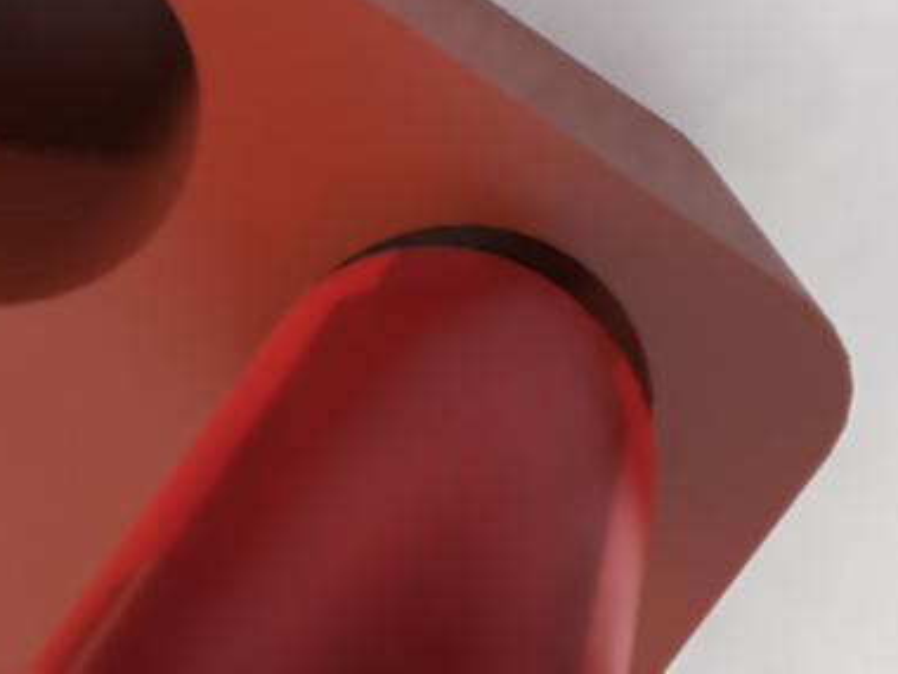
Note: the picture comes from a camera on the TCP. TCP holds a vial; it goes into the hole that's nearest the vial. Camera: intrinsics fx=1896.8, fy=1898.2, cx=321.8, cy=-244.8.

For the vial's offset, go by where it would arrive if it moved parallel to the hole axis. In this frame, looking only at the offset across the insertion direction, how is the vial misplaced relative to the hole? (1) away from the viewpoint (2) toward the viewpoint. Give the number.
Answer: 2

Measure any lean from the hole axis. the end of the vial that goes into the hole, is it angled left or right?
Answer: right

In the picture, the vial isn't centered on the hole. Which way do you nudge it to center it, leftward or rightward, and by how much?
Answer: Rightward, 0.8 mm

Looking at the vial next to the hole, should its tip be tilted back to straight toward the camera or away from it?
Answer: Its tip should be tilted back toward the camera.

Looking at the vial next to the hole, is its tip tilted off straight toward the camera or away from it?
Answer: Its tip is tilted off away from the camera.

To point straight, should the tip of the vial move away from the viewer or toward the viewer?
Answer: toward
